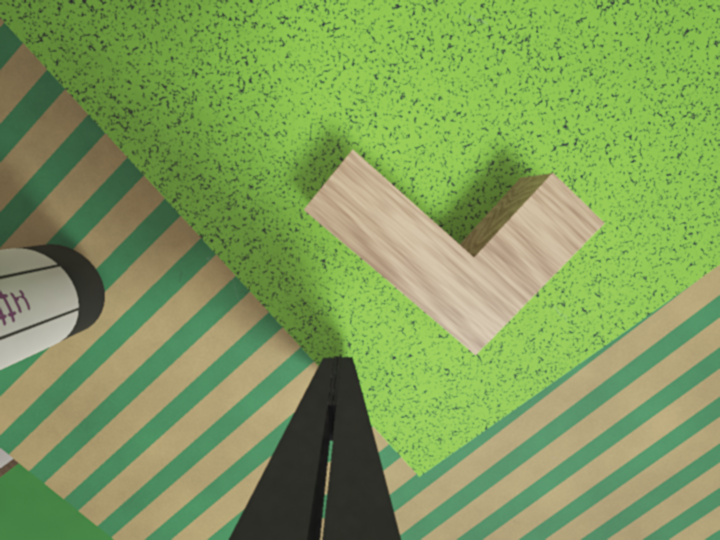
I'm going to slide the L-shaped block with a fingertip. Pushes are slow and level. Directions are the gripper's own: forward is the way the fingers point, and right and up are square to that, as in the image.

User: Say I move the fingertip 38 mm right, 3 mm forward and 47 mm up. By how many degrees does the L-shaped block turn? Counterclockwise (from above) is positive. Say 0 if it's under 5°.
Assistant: 0

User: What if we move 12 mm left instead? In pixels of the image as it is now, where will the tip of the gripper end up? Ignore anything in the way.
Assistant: (310, 370)

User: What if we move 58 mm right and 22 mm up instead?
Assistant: (475, 321)

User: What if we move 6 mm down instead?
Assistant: (339, 383)
